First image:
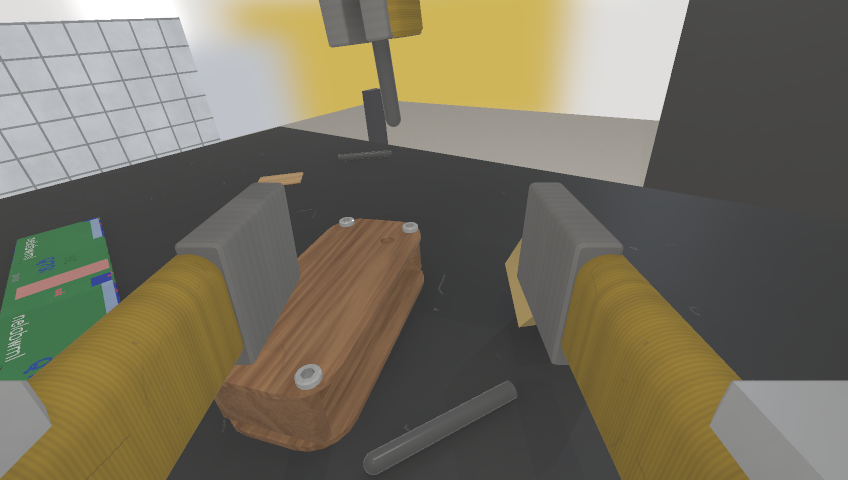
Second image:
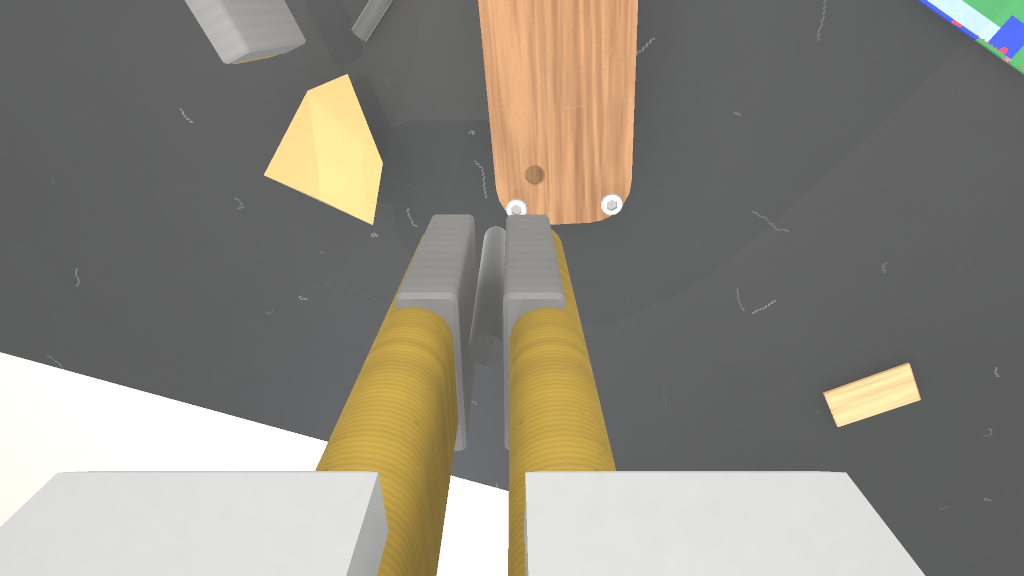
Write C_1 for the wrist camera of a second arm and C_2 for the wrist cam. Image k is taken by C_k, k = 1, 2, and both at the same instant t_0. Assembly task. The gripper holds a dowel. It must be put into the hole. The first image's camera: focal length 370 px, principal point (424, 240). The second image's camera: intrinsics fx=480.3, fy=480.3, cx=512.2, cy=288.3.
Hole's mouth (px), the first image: (387, 239)
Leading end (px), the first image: (394, 126)
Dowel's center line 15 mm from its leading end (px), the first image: (385, 74)
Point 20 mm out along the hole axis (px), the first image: (380, 189)
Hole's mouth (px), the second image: (534, 175)
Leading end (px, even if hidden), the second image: (496, 234)
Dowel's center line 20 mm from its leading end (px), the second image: (492, 276)
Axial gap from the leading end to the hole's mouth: 40.6 mm
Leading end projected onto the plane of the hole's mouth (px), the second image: (511, 182)
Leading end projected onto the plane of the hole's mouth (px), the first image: (406, 239)
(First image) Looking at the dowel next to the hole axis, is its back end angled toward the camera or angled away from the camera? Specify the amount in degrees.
2° away
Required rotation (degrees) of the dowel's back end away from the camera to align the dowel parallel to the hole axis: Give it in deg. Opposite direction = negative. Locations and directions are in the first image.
-2
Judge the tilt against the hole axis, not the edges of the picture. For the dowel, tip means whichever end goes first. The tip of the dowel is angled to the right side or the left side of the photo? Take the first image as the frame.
It is angled to the right side.
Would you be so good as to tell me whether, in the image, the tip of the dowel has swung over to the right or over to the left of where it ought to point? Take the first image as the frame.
It has swung 4° over to the right.
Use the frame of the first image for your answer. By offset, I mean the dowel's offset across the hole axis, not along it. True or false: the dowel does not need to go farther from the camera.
False
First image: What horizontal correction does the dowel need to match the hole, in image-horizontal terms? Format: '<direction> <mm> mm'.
left 6.8 mm
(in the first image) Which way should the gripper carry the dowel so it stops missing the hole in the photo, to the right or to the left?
It should carry it to the left.
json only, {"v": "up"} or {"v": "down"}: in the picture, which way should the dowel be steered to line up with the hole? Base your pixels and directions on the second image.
{"v": "up"}
